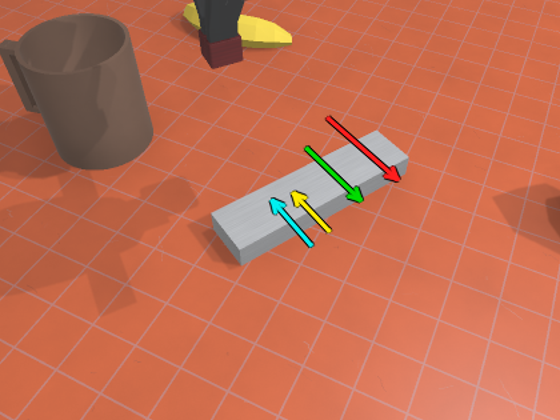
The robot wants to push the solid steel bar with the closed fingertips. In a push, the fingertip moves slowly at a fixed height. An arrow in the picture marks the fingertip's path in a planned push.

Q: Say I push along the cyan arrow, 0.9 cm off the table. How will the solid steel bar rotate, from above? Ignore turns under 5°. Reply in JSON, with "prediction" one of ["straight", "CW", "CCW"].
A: {"prediction": "CW"}
